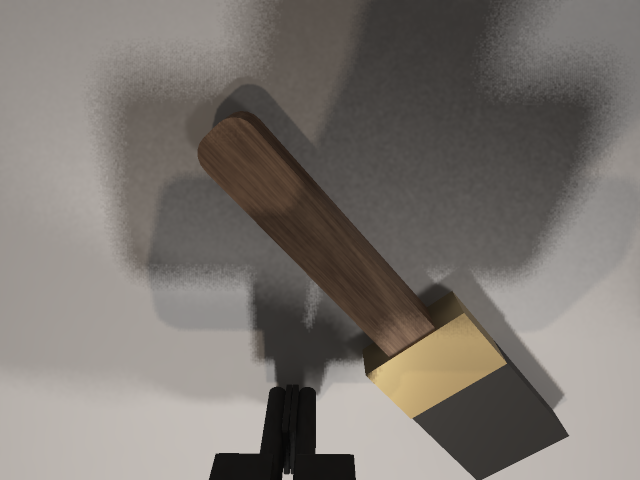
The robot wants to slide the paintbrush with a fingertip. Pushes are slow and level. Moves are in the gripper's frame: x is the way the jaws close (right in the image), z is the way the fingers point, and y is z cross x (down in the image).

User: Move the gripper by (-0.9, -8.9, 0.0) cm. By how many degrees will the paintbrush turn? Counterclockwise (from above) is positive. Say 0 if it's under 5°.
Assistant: -11

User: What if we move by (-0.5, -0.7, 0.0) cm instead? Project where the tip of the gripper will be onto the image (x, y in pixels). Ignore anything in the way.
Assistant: (278, 390)
